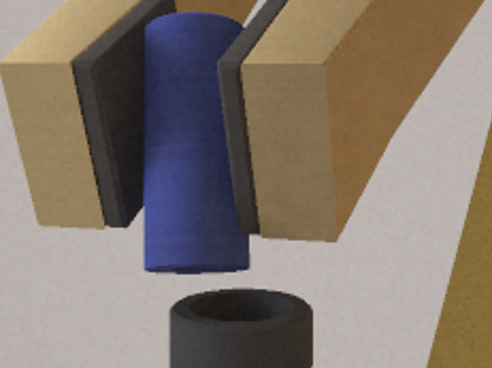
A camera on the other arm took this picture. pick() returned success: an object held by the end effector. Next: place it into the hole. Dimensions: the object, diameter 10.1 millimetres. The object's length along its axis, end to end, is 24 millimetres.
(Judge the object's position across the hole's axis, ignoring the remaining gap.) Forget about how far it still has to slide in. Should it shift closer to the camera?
No
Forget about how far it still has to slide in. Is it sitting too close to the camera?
Yes
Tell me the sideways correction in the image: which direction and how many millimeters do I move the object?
Right, 4.2 mm
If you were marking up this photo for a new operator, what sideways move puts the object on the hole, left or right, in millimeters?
Right, 4.2 mm
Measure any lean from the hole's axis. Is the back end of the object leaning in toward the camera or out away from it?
away
